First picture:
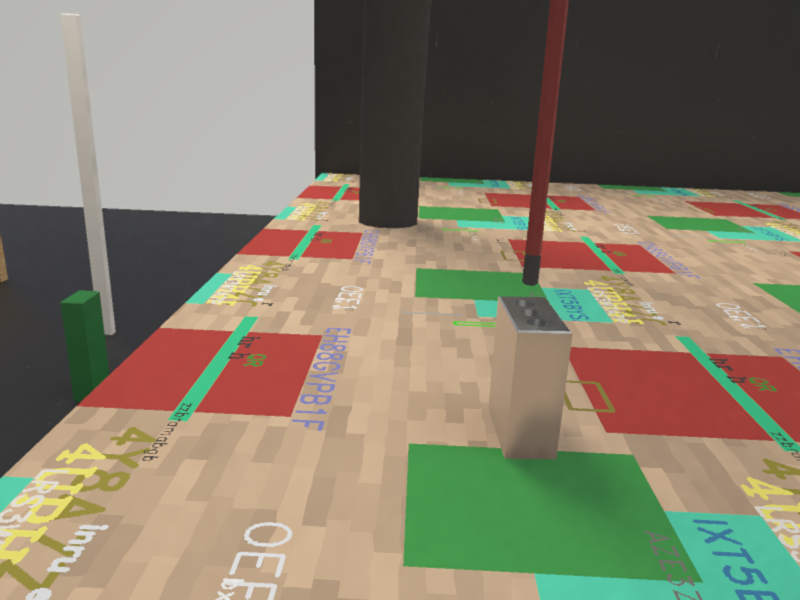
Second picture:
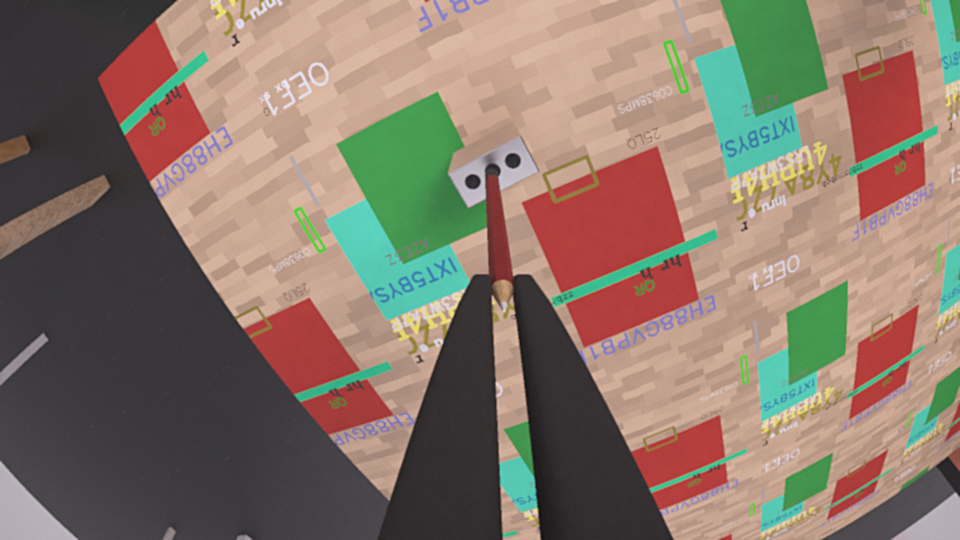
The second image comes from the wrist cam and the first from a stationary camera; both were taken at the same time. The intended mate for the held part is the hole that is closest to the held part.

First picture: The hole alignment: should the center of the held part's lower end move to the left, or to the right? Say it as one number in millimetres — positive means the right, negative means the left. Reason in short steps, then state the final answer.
Leading end at (529,284), hole at (530,312)
Gap along the axis ≈ 13.7 mm
Pushed straight in, it lands at (526,312)
Its miss has a component of 3.7 px to the left
Scale that way ≈ 2.24 px/mm
Offset = 3.7 / 2.24 = 1.7 mm
=> +1.7
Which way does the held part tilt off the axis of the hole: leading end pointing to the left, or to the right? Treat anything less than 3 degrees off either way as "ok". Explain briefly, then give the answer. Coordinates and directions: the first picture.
Leading end at (529,284)
50 mm back along its center line: (541,171)
If it were straight, that would be at (541,171)
The difference has a component of 0.0 px to the left
At about 2.41 px/mm, that's 0.0 / 2.41 = 0.0 mm
Its back end leans asin(0.0 / 50) = 0° that way
=> ok
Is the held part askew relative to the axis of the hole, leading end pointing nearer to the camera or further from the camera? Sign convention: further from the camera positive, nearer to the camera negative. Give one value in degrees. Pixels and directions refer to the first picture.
0
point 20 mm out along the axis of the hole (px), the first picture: (535,270)
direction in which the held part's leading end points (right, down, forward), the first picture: [-0.04, 0.95, 0.32]
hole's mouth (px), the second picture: (492,171)
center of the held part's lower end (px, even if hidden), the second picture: (491,174)
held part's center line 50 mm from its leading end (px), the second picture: (494,202)
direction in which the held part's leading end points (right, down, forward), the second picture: [0.00, -0.43, 0.90]
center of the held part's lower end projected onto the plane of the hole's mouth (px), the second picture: (490,168)
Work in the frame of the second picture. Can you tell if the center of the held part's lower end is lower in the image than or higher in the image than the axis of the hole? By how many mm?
higher, 1.4 mm
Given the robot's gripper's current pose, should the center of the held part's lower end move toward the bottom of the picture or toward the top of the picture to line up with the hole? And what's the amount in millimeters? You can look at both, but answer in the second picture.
down, 1.4 mm
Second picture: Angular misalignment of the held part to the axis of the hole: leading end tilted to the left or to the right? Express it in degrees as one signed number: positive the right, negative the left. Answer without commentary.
0
